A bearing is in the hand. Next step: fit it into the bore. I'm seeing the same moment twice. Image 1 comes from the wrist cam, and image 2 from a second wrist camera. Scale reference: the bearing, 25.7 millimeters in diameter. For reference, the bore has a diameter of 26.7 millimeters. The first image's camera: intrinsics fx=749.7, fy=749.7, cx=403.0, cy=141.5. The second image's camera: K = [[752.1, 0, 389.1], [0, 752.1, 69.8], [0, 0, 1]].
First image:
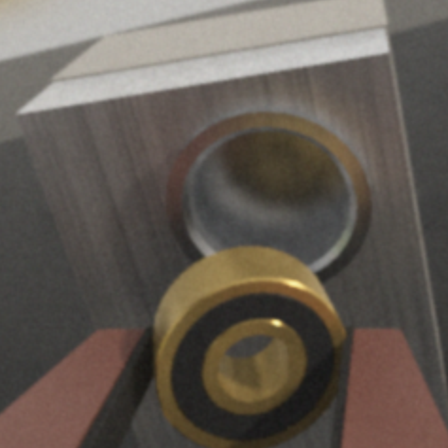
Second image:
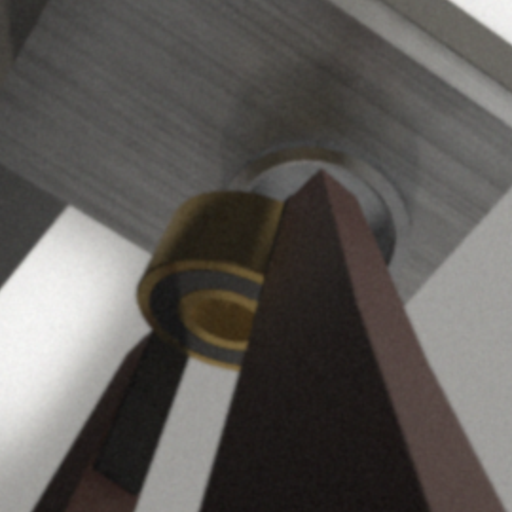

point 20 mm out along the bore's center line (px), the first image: (255, 272)
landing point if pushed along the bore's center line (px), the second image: (278, 187)
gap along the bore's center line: 18.7 mm
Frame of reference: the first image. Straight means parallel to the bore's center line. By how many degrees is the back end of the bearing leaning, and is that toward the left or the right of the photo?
13°, toward the right.
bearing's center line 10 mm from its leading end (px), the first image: (253, 361)
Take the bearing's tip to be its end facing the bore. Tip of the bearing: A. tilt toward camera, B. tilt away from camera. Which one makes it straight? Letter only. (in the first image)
A
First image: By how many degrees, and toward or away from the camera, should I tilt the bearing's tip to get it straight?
12 degrees, toward the camera.
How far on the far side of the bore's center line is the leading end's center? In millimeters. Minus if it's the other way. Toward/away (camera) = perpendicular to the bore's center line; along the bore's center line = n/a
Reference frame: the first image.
10.7
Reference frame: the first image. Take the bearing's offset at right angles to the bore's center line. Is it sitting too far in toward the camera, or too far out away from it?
Too far out away from it
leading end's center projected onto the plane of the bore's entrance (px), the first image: (258, 262)
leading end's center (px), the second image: (252, 251)
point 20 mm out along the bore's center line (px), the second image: (291, 309)
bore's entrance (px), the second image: (313, 234)
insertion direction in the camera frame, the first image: [-0.06, -0.37, 0.93]
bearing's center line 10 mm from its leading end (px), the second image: (231, 309)
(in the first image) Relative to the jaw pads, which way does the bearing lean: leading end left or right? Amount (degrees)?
left, 19°
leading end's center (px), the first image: (244, 328)
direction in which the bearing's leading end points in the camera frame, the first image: [-0.32, -0.22, 0.92]
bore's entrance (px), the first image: (270, 207)
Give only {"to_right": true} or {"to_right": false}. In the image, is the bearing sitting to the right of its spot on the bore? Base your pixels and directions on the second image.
{"to_right": false}
